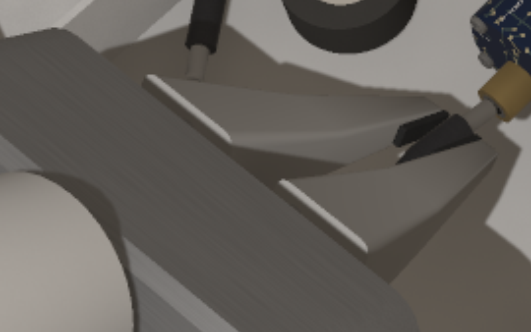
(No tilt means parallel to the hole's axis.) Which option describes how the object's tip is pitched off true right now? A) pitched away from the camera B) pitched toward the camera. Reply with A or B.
A
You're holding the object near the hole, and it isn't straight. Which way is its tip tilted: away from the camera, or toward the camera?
away
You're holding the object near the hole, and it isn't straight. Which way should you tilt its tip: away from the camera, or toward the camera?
toward
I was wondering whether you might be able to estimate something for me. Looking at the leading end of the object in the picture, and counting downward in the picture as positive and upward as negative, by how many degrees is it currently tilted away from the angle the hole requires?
+7°
